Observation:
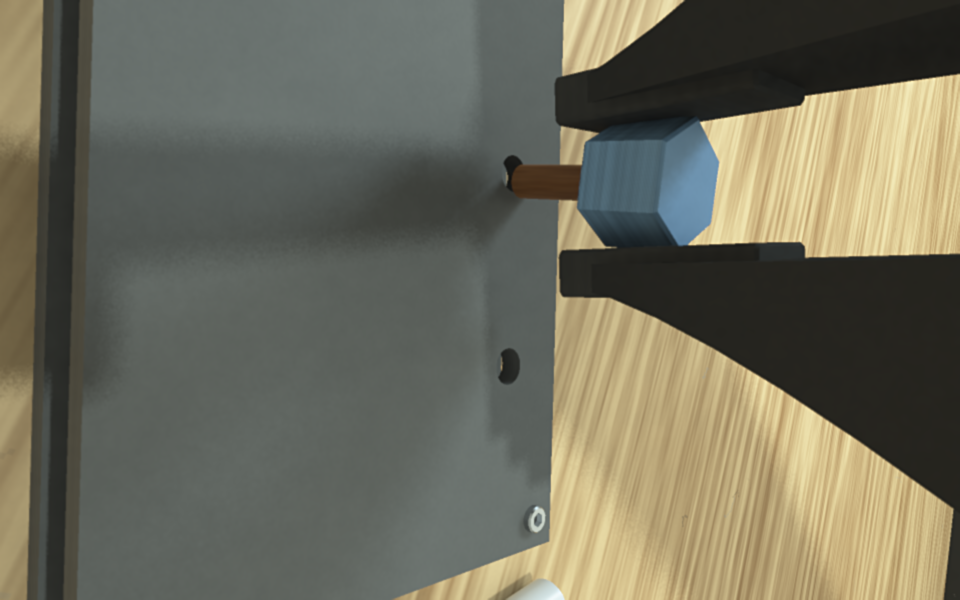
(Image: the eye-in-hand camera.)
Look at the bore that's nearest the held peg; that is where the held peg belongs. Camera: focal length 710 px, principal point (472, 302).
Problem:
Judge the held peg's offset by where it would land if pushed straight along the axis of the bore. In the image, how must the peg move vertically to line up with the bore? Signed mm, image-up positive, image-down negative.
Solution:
+1.6 mm
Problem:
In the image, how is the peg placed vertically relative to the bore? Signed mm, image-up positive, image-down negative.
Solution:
-1.6 mm
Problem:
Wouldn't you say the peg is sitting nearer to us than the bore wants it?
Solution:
No
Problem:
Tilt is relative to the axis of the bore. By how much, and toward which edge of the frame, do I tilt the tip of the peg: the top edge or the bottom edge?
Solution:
6° toward the bottom edge
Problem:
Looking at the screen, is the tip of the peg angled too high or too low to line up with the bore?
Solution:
Too high
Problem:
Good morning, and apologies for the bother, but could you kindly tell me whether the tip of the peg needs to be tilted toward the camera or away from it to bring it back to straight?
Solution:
Toward
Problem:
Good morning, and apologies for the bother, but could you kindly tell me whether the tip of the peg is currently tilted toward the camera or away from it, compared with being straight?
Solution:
Away
